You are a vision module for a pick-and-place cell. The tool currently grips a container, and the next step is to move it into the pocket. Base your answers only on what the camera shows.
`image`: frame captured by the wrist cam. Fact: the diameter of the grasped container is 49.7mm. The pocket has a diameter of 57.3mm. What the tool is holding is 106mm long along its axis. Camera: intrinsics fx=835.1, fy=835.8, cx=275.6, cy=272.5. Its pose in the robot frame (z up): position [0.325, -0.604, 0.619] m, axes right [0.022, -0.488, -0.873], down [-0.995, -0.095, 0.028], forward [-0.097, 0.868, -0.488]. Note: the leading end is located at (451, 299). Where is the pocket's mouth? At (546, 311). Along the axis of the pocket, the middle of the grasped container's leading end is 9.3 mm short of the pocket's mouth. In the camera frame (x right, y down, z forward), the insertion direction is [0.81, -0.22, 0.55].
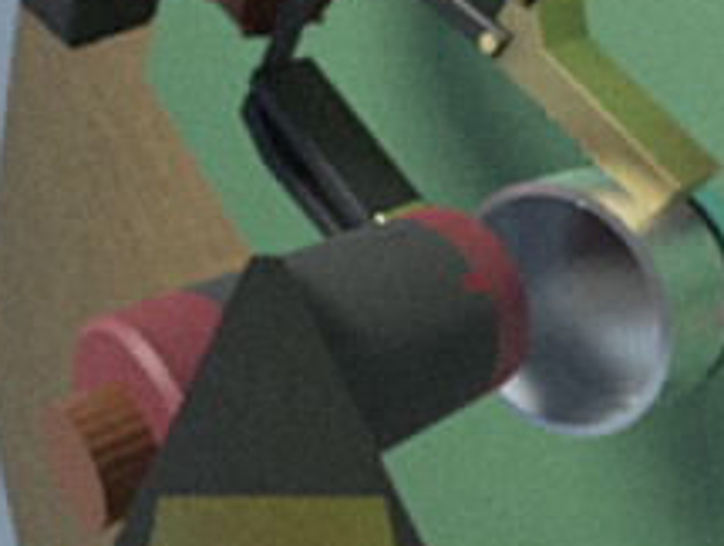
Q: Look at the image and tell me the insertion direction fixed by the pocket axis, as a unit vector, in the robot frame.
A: [0.18, 0.10, -0.98]
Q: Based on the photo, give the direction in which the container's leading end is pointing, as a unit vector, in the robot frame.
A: [0.23, 0.14, -0.96]
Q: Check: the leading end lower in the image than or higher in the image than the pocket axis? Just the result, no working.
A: higher
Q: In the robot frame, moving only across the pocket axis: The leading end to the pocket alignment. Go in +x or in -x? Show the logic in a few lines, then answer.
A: Move down in the image ≈ 10.6 mm, along [-0.91, -0.36, -0.21]
Move away from the camera ≈ -19.0 mm, along [-0.38, 0.93, 0.03]
x: 10.6 × -0.91 + -19.0 × -0.38 = -2.4 mm
=> -x
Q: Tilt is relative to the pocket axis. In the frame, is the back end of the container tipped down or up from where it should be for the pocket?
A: down
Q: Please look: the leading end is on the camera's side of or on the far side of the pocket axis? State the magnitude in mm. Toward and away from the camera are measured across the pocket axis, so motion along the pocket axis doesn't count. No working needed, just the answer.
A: far side, 19.0 mm
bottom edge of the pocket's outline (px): (592, 425)
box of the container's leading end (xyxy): [386, 212, 528, 384]
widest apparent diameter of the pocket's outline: 243 px
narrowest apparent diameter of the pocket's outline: 189 px
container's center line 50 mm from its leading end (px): (303, 365)
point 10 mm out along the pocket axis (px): (519, 321)
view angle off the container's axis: 45°
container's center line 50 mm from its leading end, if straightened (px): (296, 352)
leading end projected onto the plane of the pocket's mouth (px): (476, 291)
